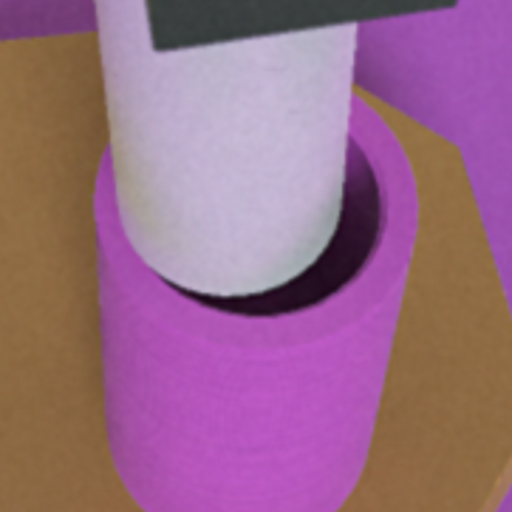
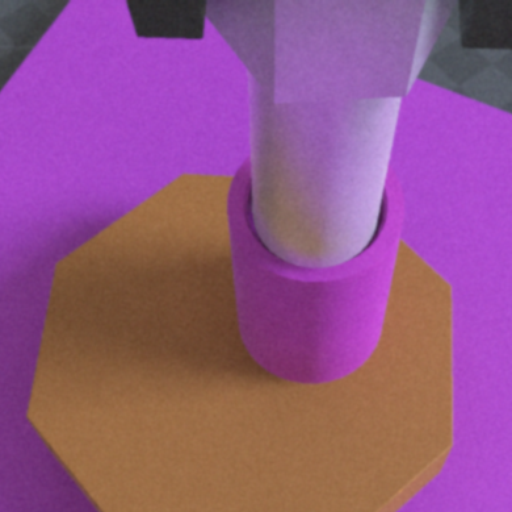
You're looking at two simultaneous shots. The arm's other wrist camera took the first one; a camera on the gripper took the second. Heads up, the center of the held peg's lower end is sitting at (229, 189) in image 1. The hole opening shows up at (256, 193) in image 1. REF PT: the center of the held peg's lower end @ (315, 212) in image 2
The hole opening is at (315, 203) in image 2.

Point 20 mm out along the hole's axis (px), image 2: (318, 142)
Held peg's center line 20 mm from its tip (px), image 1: (228, 79)
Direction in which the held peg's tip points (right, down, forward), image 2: [0.00, 0.40, 0.92]
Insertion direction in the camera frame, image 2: [0.02, 0.44, 0.90]

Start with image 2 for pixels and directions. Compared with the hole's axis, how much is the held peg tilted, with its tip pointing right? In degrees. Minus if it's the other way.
-1

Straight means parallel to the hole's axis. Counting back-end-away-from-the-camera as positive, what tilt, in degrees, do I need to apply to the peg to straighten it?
2 degrees
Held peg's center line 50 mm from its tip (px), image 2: (328, 44)
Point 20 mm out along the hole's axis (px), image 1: (265, 81)
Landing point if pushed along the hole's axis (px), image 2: (314, 216)

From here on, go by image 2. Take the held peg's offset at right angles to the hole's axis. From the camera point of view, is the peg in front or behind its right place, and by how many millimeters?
In front, 3 mm
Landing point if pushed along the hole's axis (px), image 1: (229, 197)
